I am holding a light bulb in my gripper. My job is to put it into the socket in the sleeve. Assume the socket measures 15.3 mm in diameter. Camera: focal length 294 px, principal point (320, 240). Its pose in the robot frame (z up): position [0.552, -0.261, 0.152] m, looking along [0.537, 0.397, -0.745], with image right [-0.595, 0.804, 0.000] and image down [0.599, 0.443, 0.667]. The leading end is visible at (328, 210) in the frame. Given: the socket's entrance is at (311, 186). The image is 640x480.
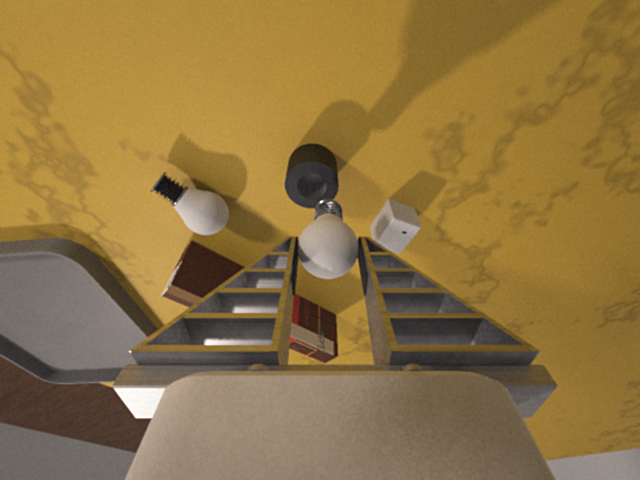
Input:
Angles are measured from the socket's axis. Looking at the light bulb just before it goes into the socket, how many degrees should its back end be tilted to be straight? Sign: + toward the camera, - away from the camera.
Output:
-4°
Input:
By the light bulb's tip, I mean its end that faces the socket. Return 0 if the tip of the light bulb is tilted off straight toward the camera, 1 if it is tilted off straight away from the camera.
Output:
1
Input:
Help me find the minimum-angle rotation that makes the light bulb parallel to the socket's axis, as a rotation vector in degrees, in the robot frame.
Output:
[-4, 2, 0]
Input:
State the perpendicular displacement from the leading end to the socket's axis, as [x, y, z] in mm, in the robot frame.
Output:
[-0.4, -11.0, 0.0]
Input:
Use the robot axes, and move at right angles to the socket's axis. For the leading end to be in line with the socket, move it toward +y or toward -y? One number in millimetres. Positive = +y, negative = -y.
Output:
-11.0
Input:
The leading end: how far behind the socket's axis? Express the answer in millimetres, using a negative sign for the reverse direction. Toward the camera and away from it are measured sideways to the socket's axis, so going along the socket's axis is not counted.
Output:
6.9
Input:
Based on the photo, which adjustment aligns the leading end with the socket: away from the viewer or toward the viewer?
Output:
toward
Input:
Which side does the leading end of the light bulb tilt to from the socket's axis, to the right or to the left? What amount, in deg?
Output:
right, 2 degrees
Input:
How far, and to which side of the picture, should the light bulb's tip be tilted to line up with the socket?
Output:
2° to the left
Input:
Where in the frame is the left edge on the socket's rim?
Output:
(296, 186)
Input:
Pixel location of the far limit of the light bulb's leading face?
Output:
(328, 221)
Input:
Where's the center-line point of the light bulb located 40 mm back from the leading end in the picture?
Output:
(327, 264)
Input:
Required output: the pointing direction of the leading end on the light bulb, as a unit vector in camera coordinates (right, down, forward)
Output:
[0.03, -0.61, 0.79]
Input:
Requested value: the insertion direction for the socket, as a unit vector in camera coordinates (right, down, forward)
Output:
[0.00, -0.67, 0.74]
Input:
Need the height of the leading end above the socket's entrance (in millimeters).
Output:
11.4 mm
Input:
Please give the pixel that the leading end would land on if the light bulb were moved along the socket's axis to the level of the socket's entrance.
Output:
(328, 197)
